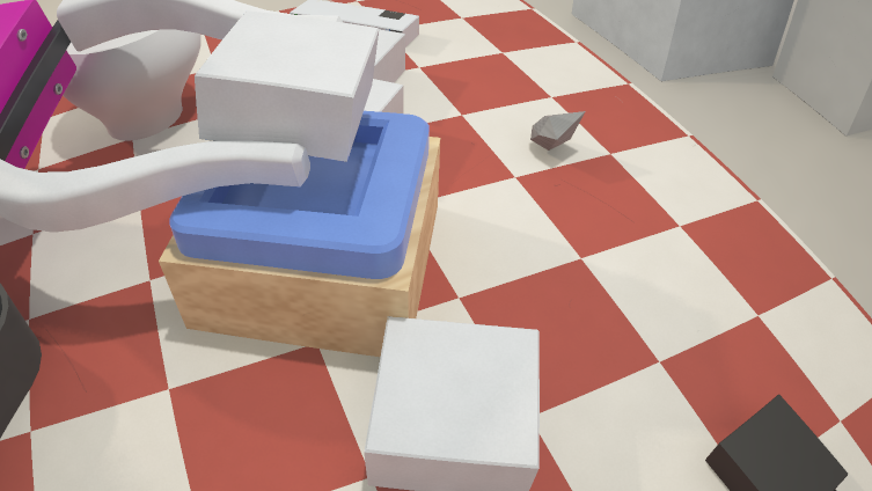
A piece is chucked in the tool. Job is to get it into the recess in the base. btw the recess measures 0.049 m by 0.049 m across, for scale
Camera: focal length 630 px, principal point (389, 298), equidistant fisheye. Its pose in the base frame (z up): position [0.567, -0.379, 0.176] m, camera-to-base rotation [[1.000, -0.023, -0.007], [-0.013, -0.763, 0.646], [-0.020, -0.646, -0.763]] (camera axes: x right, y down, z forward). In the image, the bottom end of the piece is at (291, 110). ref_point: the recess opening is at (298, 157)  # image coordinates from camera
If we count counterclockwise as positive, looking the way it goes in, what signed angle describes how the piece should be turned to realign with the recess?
-2°
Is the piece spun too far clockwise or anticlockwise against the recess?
anticlockwise
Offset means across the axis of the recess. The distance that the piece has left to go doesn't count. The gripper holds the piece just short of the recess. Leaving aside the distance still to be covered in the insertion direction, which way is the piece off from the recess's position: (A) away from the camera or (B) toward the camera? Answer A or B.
A
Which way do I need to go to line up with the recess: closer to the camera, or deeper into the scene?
Closer to the camera.
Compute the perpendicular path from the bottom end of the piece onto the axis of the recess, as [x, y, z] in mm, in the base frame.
[1.6, -6.2, 0.0]
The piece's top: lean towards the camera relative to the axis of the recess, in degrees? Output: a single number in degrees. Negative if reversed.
2
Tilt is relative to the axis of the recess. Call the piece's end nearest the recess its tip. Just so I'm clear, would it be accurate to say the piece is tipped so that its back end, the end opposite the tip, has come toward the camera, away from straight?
Yes
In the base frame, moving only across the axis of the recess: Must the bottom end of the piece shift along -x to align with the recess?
no
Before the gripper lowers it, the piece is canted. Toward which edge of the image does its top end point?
Right
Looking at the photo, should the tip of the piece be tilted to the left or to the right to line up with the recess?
To the right.
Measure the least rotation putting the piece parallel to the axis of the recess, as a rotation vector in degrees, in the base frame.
[0, -8, 0]
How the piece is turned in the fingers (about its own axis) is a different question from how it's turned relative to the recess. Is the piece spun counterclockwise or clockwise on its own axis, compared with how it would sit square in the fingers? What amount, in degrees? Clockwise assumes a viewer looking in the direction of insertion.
0 degrees
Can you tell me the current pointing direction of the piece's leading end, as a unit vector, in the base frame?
[-0.14, 0.00, -0.99]
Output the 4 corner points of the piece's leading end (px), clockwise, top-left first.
(247, 69), (369, 87), (345, 161), (202, 139)
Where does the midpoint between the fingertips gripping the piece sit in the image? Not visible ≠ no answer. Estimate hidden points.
(326, 95)
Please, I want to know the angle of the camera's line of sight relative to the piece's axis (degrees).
57 degrees
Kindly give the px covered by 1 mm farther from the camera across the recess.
1.7
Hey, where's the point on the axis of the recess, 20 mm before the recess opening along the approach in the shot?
(292, 107)
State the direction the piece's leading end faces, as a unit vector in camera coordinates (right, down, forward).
[-0.12, 0.64, 0.76]
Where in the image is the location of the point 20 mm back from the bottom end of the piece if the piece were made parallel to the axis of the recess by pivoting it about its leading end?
(283, 58)
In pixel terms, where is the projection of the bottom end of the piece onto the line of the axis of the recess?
(293, 120)
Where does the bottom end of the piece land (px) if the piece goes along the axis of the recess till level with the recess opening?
(296, 146)
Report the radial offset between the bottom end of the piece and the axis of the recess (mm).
6.4 mm
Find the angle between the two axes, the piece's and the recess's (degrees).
8 degrees
